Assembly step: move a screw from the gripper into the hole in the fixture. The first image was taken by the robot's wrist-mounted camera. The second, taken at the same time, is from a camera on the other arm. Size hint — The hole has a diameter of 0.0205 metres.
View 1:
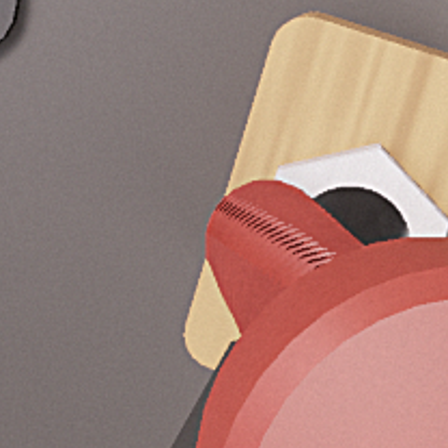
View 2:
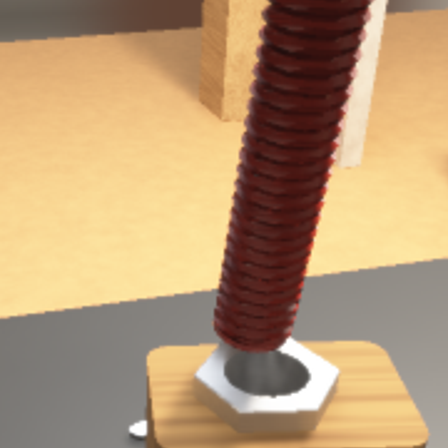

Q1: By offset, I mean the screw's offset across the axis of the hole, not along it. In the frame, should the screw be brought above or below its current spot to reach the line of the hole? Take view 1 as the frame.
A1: Below
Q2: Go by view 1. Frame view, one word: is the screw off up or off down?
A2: up
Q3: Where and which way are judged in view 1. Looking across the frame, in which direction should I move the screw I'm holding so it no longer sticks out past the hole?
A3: To the right.
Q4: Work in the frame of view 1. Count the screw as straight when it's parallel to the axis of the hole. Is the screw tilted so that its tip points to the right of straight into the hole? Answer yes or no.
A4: no
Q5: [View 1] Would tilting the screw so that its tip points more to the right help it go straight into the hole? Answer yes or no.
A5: yes
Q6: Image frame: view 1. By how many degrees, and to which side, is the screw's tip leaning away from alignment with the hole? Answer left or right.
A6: 10 degrees, left
